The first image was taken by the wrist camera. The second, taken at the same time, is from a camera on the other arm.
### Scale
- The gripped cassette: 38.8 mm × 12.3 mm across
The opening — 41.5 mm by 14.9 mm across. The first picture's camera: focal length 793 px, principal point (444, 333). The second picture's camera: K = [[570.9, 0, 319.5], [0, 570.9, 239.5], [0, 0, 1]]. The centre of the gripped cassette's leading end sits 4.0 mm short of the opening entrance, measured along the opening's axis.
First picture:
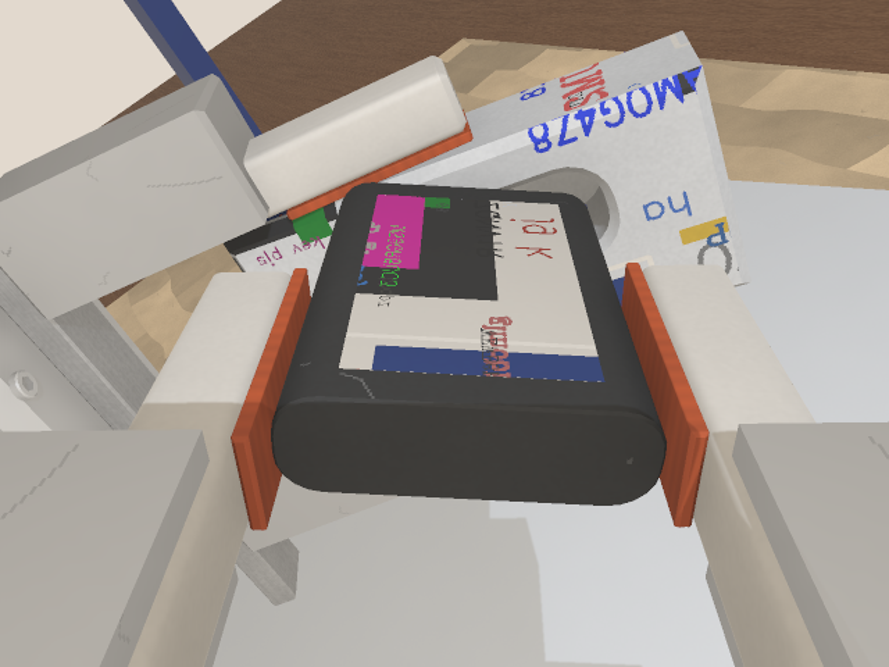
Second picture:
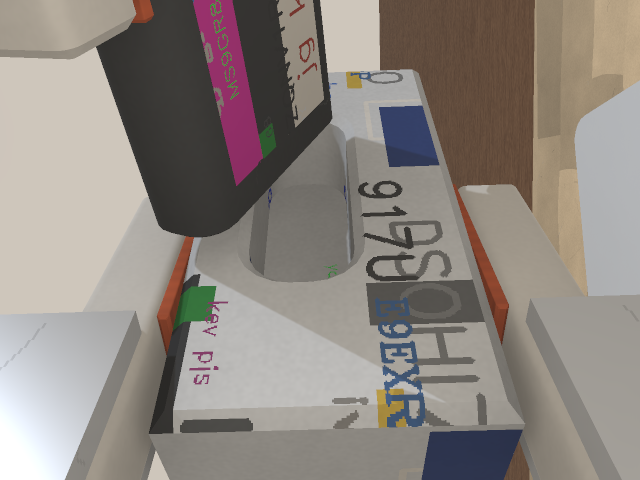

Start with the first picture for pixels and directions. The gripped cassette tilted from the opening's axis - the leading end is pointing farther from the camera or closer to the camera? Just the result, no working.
Farther
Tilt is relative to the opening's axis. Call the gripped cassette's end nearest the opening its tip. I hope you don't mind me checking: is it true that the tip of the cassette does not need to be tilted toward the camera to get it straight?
No
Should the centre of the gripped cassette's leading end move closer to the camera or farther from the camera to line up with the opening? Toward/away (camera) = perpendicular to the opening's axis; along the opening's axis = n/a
Farther
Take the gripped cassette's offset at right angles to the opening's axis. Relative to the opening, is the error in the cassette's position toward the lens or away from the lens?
Toward the lens
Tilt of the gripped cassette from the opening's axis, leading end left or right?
Left
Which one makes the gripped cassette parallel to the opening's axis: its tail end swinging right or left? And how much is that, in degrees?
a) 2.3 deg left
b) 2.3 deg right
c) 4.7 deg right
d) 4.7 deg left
a
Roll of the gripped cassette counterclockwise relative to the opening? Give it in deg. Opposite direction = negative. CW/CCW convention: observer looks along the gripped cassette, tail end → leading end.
-25.7
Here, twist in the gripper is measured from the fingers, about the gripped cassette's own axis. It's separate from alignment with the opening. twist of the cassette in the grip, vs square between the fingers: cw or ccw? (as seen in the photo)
cw
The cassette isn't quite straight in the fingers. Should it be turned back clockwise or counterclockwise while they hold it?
It should be turned back counterclockwise, 4.5 degrees.
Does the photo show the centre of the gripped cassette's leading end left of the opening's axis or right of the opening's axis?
Left
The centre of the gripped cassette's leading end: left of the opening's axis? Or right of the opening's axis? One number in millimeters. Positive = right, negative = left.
-3.3
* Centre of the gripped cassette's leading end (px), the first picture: (465, 223)
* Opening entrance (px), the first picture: (484, 245)
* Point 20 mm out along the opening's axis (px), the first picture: (481, 317)
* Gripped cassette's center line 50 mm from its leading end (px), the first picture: (467, 425)
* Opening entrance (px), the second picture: (302, 180)
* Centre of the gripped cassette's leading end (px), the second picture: (254, 162)
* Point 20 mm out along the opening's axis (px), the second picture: (294, 60)
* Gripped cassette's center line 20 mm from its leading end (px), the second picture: (227, 30)
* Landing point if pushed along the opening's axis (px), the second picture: (257, 183)
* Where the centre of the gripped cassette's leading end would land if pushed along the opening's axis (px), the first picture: (466, 210)
